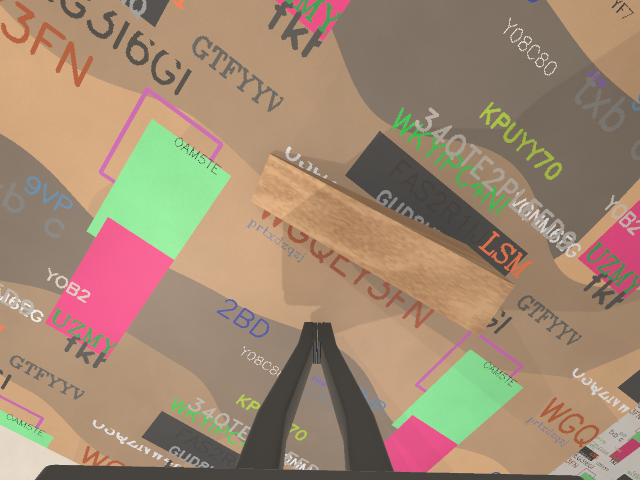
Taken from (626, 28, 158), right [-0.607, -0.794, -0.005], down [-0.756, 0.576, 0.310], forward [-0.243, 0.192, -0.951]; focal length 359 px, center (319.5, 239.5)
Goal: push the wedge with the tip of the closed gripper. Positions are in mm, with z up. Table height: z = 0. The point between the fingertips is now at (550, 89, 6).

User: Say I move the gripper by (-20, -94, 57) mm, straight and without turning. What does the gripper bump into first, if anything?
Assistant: The wedge

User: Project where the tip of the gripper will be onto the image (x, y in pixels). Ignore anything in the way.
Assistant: (604, 319)

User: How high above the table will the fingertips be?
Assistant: 63 mm
